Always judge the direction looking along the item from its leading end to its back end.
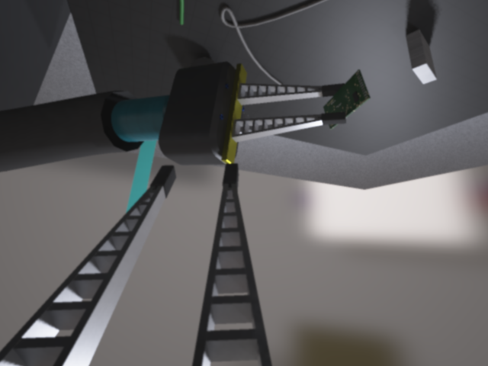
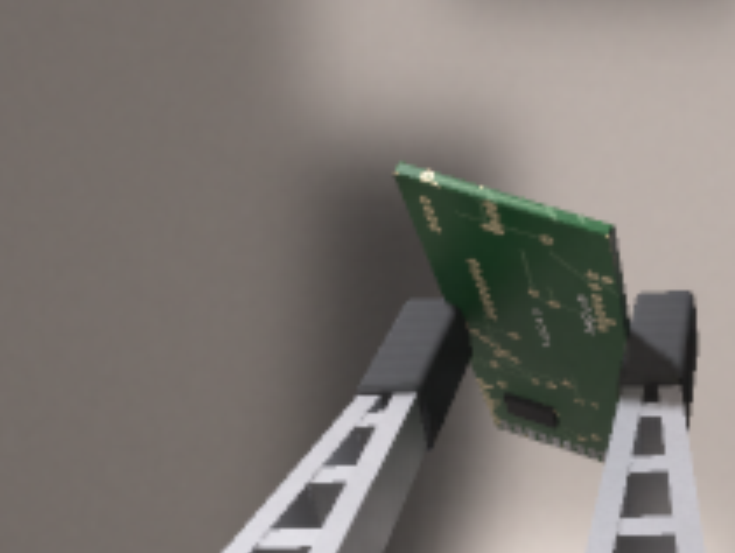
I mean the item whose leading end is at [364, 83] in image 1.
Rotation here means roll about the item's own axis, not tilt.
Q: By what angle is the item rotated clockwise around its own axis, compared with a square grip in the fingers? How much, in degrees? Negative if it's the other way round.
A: -19
